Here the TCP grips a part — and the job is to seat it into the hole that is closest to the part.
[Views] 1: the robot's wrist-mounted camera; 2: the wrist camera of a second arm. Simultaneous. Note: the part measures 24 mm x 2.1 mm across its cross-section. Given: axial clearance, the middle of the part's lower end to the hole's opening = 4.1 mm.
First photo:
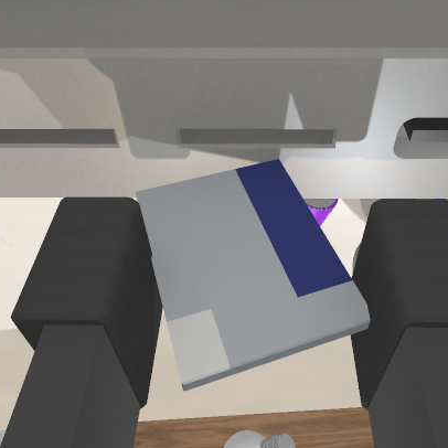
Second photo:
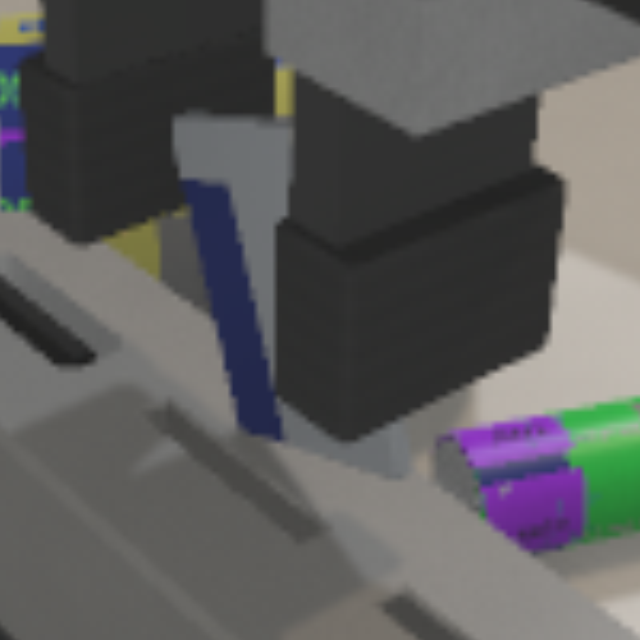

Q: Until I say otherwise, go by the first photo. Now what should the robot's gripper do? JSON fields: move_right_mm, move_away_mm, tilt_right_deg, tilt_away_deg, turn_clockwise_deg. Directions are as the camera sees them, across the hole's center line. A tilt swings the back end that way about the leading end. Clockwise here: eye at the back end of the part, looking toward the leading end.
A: {"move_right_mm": 7.2, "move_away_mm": -5.6, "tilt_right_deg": -20, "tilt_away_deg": 2, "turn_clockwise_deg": 0}
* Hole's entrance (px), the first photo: x=256, y=138
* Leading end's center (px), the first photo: x=209, y=178
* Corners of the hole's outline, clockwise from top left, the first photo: x=178, y=131, x=334, y=131, x=332, y=146, x=180, y=145
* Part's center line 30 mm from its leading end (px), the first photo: x=277, y=339
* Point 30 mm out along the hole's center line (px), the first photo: x=255, y=299
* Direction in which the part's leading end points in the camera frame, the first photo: [-0.33, -0.67, 0.66]
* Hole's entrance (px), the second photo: x=230, y=466
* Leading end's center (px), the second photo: x=322, y=451
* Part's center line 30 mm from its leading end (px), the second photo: x=255, y=141
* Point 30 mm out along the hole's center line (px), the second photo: x=228, y=193
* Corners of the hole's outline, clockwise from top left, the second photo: x=143, y=410, x=167, y=399, x=326, y=526, x=301, y=539
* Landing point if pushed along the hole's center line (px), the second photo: x=321, y=485
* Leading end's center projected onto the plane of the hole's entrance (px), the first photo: x=211, y=162

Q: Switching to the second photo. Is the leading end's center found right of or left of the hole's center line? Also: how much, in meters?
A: Right, 0.0087 m
